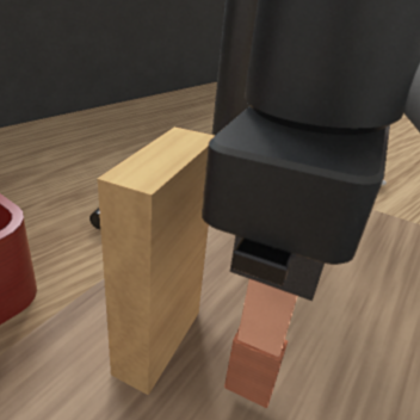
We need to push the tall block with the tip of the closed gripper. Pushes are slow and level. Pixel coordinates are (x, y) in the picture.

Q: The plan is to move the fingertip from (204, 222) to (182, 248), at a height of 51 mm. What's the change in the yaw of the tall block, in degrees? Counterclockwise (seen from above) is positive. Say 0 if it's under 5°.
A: 0
